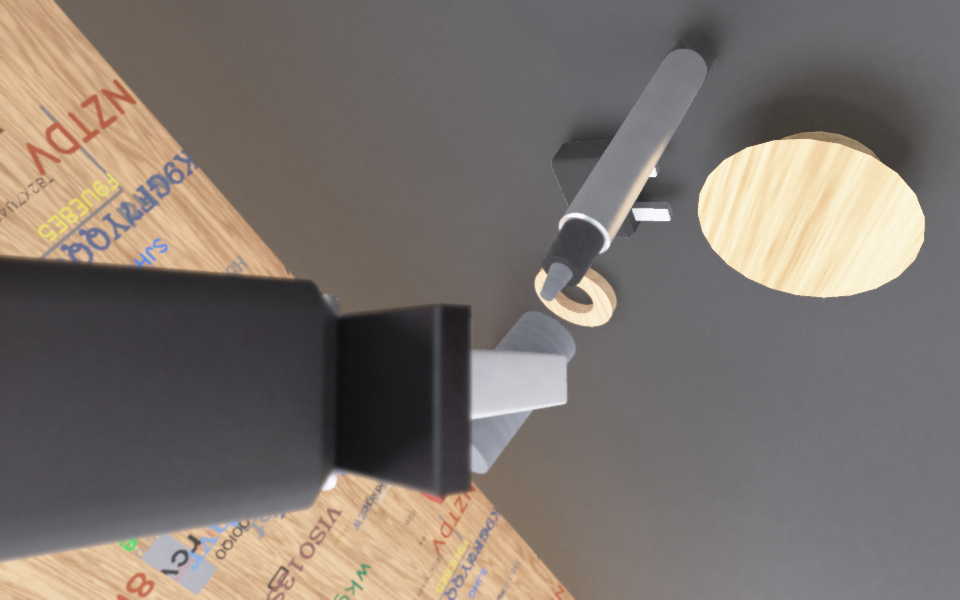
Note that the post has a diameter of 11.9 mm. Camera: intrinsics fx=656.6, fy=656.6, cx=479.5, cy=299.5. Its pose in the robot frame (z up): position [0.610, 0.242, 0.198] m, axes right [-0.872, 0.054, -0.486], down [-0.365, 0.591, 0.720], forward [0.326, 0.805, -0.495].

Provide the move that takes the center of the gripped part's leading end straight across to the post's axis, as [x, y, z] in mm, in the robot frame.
[4.0, -5.0, 0.0]
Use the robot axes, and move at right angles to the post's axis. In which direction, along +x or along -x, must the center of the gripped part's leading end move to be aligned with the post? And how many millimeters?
+x, 4.0 mm
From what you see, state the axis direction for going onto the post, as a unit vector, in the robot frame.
[0.00, 0.00, -1.00]
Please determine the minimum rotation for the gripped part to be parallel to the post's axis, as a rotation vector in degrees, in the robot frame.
[-3, -6, 0]
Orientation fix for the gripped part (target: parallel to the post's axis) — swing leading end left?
Yes
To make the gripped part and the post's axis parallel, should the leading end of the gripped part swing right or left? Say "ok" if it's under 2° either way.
Left
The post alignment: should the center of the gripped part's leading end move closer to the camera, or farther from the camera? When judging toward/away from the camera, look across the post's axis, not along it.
Closer
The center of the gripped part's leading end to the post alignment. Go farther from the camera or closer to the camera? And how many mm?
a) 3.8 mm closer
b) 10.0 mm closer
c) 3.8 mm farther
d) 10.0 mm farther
a
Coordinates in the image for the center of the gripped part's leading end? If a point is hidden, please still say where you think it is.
(548, 334)
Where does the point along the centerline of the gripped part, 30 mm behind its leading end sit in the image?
(475, 426)
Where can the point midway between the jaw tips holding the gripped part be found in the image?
(530, 378)
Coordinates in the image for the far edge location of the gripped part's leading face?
(539, 348)
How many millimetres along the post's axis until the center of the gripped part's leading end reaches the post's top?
6.8 mm
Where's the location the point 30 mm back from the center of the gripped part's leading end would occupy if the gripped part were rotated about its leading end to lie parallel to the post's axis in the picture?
(488, 436)
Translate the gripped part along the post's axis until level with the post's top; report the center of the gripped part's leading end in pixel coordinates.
(560, 314)
